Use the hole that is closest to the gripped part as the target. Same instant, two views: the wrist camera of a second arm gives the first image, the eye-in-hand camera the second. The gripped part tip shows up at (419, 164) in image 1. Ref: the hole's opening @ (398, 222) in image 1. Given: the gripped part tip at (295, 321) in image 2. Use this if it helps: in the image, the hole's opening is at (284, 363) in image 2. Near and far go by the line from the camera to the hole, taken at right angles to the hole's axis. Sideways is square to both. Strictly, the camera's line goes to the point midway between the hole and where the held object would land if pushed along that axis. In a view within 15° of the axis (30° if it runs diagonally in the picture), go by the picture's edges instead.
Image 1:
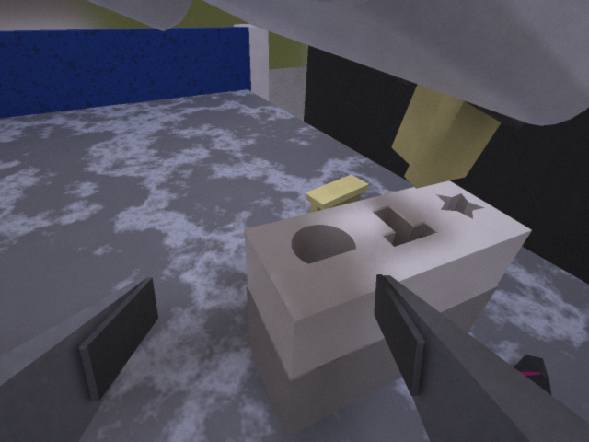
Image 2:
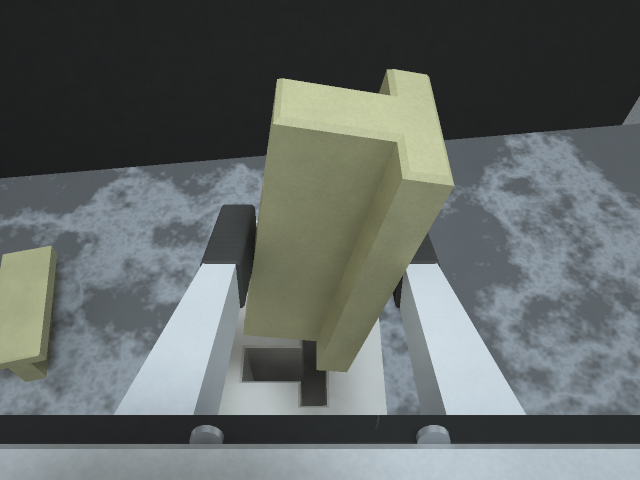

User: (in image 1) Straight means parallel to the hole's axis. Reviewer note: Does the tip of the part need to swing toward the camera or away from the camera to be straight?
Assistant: The tip needs to swing 6° toward the camera.

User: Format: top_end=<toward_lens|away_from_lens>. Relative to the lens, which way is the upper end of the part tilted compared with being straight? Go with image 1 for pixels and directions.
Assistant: top_end=toward_lens

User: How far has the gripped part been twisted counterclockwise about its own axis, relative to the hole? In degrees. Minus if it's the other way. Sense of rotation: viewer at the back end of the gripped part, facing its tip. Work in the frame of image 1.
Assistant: 0

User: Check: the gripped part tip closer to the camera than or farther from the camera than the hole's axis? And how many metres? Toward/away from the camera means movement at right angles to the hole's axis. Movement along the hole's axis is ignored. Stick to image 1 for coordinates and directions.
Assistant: closer, 0.0078 m

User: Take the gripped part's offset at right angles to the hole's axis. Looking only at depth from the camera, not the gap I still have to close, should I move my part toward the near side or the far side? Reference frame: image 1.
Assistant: Toward the far side.

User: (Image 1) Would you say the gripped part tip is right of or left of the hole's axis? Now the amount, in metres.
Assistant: right, 0.0020 m

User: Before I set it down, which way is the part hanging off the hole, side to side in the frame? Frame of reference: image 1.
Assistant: Right

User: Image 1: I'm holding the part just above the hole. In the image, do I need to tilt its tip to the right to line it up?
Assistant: Yes

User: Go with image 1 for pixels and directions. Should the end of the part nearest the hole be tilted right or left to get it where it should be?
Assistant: right
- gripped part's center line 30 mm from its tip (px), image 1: (444, 115)
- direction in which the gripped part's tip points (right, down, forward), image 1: [-0.13, 0.68, 0.72]
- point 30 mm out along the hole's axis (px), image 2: (280, 331)
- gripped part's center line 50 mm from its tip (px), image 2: (322, 235)
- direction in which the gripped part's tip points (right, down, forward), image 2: [-0.18, 0.61, 0.77]
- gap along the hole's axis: 0.0471 m
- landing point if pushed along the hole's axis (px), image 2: (299, 373)
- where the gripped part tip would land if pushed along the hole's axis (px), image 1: (399, 229)

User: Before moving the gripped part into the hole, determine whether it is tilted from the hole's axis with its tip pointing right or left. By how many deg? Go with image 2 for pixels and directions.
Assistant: left, 11°

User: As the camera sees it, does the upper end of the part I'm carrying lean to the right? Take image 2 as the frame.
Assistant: Yes
